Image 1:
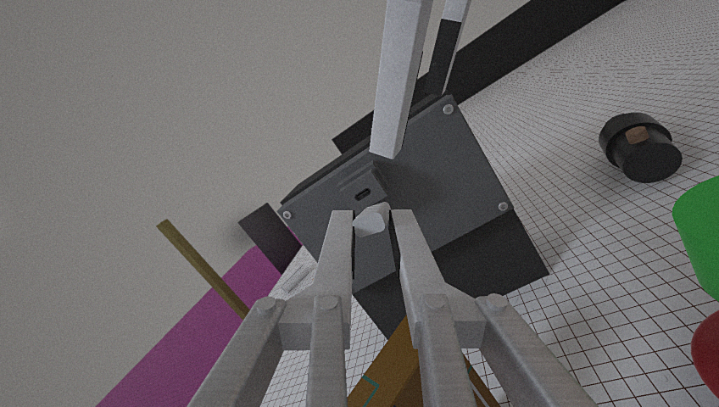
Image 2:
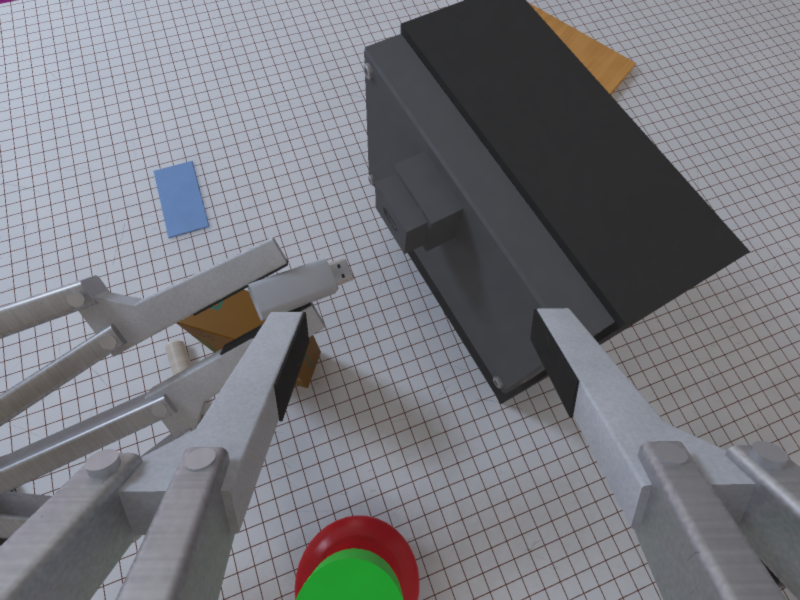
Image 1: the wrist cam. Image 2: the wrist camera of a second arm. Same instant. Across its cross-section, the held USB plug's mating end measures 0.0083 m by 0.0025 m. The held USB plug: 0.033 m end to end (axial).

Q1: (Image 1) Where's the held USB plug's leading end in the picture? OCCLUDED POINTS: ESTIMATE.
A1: [380, 209]
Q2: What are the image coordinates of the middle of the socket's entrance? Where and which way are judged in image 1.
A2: [362, 194]
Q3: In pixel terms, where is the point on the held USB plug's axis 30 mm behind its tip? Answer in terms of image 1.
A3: [369, 223]
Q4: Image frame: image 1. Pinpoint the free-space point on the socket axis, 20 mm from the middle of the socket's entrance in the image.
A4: [360, 206]
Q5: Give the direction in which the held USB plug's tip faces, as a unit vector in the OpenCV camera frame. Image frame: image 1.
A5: [0.20, -0.15, 0.97]
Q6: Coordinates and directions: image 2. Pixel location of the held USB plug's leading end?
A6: [348, 269]
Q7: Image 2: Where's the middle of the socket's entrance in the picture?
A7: [390, 219]
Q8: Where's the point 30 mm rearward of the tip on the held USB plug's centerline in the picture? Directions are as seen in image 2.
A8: [264, 299]
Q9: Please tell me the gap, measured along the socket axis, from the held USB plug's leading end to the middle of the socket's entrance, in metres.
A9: 0.020 m
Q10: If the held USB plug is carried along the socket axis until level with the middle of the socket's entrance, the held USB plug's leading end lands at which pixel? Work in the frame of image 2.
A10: [399, 244]
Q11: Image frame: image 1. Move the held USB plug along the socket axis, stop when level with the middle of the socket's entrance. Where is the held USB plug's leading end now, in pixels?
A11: [380, 196]
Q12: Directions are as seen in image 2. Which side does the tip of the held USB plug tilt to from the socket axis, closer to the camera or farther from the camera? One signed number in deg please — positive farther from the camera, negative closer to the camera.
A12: 11
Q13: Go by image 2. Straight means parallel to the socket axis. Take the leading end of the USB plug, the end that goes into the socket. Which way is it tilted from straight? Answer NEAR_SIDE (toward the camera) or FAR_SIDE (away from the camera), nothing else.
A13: FAR_SIDE
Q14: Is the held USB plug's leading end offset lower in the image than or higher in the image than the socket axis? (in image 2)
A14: lower
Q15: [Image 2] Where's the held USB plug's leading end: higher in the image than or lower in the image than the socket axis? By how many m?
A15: lower, 0.009 m
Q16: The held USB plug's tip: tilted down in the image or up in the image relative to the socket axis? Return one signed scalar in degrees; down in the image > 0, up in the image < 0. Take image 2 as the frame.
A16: 6
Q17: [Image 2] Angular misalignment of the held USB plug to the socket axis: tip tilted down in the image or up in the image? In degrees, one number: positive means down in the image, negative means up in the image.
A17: 6
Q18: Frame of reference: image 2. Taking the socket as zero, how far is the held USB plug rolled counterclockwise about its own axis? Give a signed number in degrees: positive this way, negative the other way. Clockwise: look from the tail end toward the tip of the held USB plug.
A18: -13
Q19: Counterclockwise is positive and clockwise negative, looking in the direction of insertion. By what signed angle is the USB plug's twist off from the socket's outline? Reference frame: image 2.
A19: -13°
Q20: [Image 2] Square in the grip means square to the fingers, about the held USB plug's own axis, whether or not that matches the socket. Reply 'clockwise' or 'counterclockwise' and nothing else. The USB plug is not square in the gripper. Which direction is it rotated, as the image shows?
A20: counterclockwise
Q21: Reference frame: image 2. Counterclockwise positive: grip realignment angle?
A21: -19°
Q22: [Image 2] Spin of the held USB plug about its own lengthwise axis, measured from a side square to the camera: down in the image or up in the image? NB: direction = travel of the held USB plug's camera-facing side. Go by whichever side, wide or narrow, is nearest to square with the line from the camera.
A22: up
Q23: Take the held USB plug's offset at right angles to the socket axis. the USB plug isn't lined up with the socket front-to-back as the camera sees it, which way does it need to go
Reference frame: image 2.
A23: forward, toward the camera
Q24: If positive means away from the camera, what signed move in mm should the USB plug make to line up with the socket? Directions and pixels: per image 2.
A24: -3 mm
